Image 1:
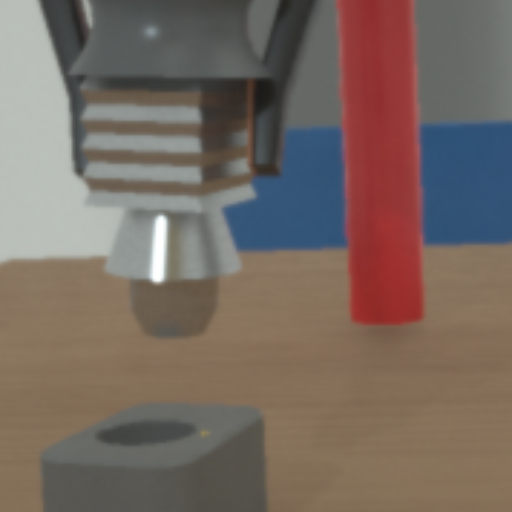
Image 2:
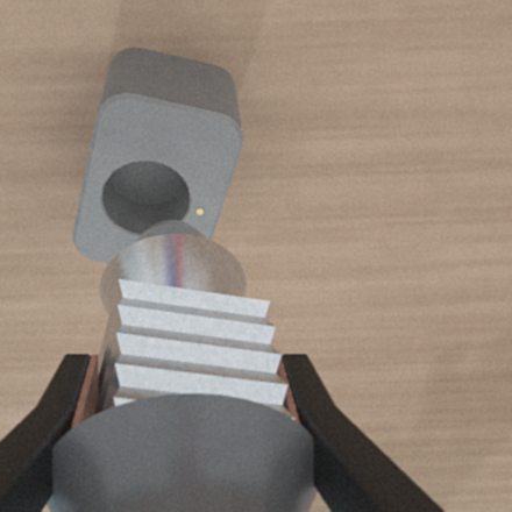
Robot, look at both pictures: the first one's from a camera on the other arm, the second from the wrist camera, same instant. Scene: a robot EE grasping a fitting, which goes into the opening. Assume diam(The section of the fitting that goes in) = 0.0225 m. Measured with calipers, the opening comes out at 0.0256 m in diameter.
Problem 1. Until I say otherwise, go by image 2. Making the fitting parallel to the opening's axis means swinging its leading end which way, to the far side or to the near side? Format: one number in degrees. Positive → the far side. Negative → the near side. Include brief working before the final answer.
If it were straight, the fitting would be seen about 37° from end-on
It's seen about 40° from end-on
Its tail end leans 40 - 37 = 3° to the far side, so its leading end points to the near side
So: 3

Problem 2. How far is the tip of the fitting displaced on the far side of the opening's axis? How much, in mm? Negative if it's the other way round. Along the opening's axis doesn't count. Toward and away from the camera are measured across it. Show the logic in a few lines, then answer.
Image 2: leading end at [171, 244], opening at [146, 199]
Image 1: leading end at [174, 331], opening at [147, 431]
Let g be the gap along the axis, d the offset away from image 2's camera, and s the offset to the right in image 2
s ≈ 7.5 mm
In image 2 it looks 10.8 mm out along the axis: 0.55 g + 0.84 d - 0.03 s = 10.8
In image 1 it looks 25.0 mm out along the axis: 0.97 g - 0.23 d - 0.08 s = 25.0
Solving: g = 25.5 mm, d = -3.6 mm
So: -3.6

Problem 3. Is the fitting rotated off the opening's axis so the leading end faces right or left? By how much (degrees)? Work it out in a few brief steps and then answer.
Leading end at [171, 244]
50 mm back along its center line: [179, 410]
If it were straight, that would be at [166, 400]
The difference has a component of 14.4 px right
At about 5.13 px/mm, that's 14.4 / 5.13 = 2.8 mm
Its tail end leans asin(2.8 / 50) = 3° that way, so its leading end points left
So: 3 degrees left

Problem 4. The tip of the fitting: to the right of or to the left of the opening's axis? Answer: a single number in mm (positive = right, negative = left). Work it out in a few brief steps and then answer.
Leading end at [171, 244], opening at [146, 199]
Gap along the axis ≈ 25.5 mm
Pushed straight in, it lands at [172, 190]
Its miss has a component of 26.0 px right
Scale that way ≈ 3.45 px/mm
Offset = 26.0 / 3.45 = 7.5 mm
So: 7.5
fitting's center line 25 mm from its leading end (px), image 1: [173, 235]
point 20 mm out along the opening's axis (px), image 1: [143, 355]
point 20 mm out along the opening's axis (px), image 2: [142, 241]
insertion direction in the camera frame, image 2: [0.00, -0.50, 0.87]
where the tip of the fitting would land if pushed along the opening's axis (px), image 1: [179, 427]

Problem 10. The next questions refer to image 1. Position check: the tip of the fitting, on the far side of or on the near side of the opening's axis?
far side

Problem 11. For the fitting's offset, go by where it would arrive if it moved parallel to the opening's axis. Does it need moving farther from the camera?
No.
